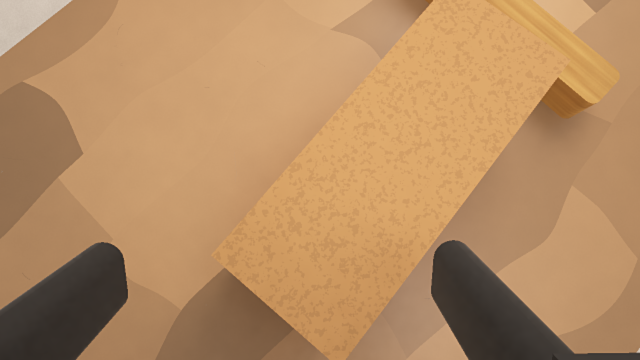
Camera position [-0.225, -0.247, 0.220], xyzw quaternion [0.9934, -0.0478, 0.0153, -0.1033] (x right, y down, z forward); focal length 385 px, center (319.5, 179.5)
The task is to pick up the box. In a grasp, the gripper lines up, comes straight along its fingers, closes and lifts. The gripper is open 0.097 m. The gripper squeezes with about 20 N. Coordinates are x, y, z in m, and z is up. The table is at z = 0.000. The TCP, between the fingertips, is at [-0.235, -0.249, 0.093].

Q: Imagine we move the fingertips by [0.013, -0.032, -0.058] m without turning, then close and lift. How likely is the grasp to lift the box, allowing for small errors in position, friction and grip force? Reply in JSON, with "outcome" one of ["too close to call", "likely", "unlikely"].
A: {"outcome": "unlikely"}

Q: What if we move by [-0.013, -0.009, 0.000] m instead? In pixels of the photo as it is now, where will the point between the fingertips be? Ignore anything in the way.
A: [242, 305]

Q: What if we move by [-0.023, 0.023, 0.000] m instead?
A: [206, 208]
